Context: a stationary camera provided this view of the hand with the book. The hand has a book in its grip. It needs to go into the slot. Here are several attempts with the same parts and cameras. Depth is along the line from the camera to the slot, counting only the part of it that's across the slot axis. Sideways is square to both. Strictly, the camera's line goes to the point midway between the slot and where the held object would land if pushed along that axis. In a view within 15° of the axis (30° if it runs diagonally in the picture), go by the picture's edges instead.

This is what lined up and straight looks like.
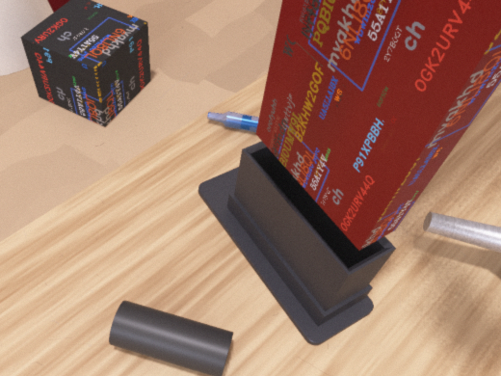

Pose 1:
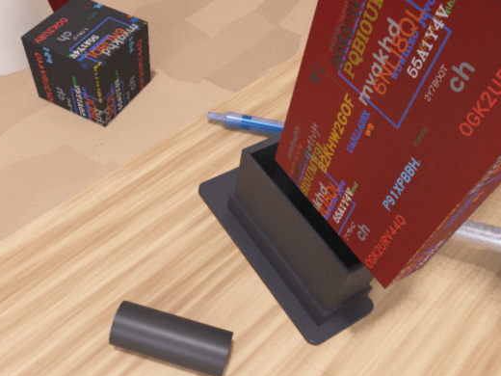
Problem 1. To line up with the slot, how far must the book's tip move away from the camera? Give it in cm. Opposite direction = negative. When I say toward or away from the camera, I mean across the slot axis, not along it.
1.21
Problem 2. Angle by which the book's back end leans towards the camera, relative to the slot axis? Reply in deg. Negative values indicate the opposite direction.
0
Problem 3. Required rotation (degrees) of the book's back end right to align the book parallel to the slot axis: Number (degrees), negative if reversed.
0
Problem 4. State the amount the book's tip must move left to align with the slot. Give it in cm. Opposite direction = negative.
1.39
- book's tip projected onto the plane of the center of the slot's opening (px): (334, 226)

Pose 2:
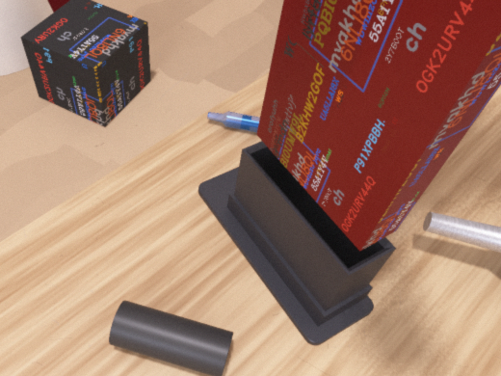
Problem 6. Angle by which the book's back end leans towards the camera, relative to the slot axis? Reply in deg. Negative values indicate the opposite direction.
0
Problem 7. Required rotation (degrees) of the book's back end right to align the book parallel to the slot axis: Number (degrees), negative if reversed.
0
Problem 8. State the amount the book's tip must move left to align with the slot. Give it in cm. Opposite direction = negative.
0.05
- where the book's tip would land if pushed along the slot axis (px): (315, 195)

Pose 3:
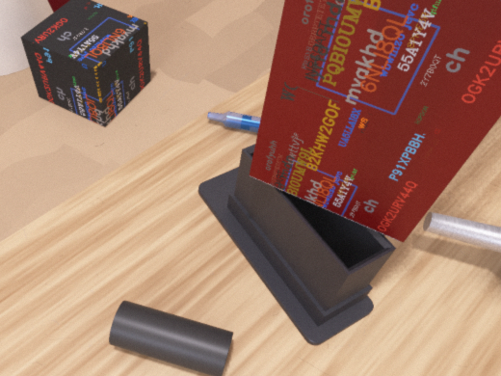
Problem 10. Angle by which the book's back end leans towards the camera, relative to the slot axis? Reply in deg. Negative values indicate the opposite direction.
0
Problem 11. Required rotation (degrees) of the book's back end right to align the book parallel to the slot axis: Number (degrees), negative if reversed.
0
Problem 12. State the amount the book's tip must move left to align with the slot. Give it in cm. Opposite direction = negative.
0.63
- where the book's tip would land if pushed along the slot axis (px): (328, 197)
